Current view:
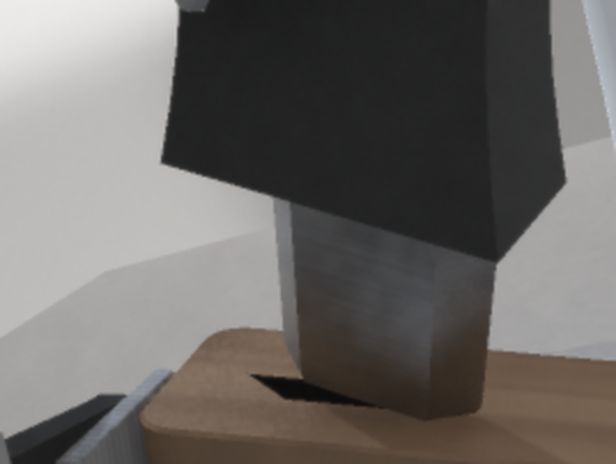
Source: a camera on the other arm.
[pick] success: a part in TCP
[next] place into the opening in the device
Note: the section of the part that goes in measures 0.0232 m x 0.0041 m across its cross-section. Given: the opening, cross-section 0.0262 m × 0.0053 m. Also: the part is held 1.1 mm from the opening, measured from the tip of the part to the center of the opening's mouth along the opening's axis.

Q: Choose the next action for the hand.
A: Swing the part's tail end 10° to the far side, pivoting on its leading end. Turn it 16° counterclockwise, as seen from its tail end. Move the part 1.2 mm left and 1.5 mm to the far side. Then guide it straight in.
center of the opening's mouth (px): (360, 395)
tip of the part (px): (372, 391)
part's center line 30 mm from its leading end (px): (372, 96)
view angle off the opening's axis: 64°
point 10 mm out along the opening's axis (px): (357, 305)
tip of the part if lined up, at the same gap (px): (360, 385)
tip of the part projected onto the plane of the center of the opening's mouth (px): (372, 401)
